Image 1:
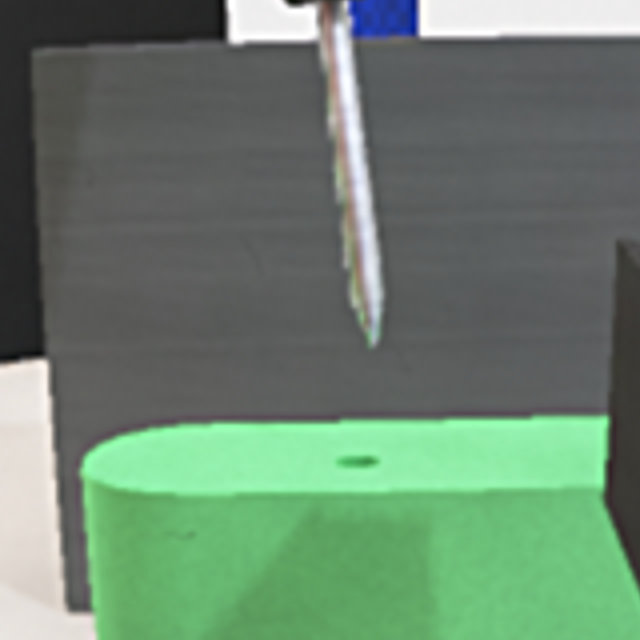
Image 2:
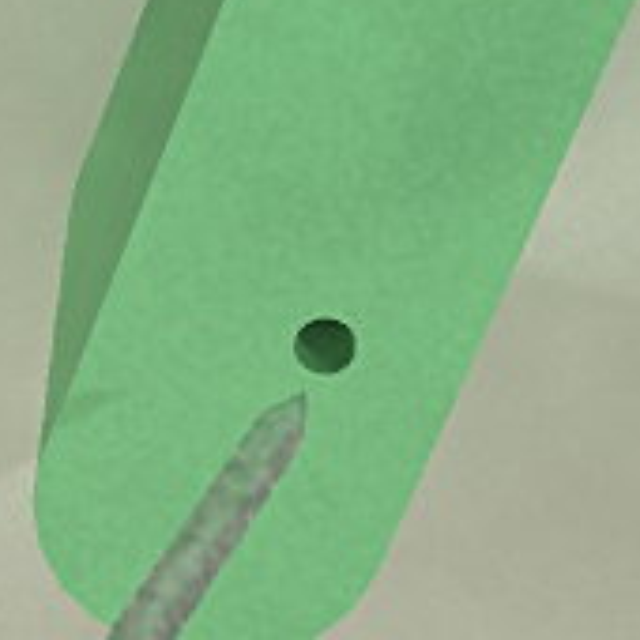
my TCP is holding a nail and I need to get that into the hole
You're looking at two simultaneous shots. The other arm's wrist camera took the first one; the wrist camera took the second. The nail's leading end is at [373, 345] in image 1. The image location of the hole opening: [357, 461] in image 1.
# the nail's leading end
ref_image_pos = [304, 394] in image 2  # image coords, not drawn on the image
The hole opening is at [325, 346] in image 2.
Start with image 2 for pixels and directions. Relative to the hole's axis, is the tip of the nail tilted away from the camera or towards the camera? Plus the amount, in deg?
away, 3°
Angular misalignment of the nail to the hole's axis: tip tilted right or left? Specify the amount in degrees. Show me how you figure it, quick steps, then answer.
Tip at [304, 394]
20 mm back along its center line: [187, 568]
If it were straight, that would be at [317, 589]
The difference has a component of 128.9 px left
At about 18.46 px/mm, that's 128.9 / 18.46 = 7.0 mm
Its back end leans asin(7.0 / 20) = 20° that way, so its tip points right
Answer: right, 20°
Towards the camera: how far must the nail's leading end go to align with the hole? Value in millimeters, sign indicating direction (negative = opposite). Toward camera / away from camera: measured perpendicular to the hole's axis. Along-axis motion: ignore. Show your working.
Image 2: tip at [304, 394], hole at [325, 346]
Image 1: tip at [373, 345], hole at [357, 461]
Let g be the gap along the axis, d the offset away from image 2's camera, and s the offset to the right in image 2
s ≈ -1.6 mm
In image 2 it looks 2.8 mm out along the axis: 0.49 g + 0.87 d + 0.01 s = 2.8
In image 1 it looks 10.6 mm out along the axis: 0.96 g - 0.1 d - 0.24 s = 10.6
Solving: g = 10.4 mm, d = -2.6 mm
Answer: -2.6
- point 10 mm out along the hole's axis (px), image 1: [354, 354]
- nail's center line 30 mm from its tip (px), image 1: [334, 37]
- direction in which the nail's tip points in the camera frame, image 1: [0.12, 0.97, -0.20]
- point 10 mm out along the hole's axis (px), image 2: [332, 427]
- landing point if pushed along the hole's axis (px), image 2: [298, 313]
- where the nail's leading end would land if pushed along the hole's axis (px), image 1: [376, 454]
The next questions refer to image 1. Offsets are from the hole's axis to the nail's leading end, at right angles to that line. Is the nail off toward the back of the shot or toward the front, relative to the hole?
Toward the back
